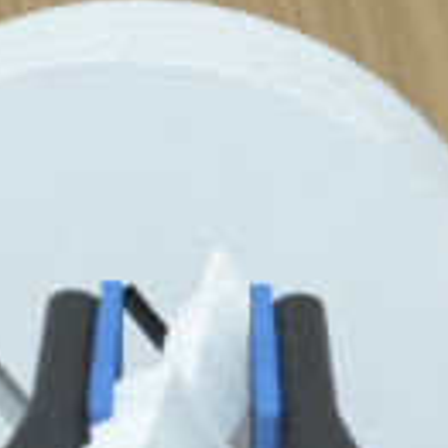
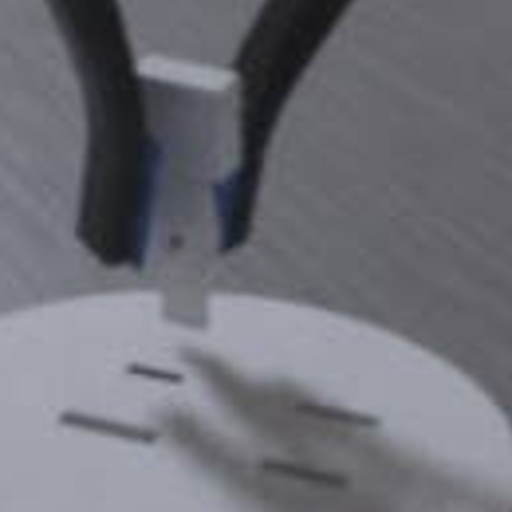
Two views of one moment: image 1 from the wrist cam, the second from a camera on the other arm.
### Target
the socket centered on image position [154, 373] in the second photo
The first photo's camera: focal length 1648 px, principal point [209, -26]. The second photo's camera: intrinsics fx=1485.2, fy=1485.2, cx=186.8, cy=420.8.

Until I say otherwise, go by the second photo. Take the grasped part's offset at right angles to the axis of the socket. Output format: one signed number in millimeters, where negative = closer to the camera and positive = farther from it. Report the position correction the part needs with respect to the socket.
-11
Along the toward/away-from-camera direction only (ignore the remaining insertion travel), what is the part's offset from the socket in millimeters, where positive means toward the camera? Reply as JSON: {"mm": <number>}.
{"mm": -11}
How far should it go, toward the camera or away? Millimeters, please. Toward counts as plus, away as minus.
+11 mm
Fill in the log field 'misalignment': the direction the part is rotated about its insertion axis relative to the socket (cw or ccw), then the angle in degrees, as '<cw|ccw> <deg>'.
cw 7
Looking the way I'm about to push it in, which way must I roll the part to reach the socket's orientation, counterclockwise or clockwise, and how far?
Counterclockwise, 7°.
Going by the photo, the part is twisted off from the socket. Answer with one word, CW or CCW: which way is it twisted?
CW
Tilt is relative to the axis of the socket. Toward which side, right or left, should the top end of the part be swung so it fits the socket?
right
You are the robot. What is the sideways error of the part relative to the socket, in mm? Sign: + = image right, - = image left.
+4 mm
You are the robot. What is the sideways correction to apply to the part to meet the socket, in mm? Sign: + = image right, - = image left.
-4 mm
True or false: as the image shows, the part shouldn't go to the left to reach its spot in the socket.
False
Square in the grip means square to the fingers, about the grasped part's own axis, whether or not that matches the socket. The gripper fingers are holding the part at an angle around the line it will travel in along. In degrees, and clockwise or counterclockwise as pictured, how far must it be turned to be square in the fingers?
32 degrees, clockwise
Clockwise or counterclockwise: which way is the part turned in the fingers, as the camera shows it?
counterclockwise
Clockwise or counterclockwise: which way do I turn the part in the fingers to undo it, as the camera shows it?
clockwise
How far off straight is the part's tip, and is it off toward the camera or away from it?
9°, away from the camera
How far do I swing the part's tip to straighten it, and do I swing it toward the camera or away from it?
9°, toward the camera
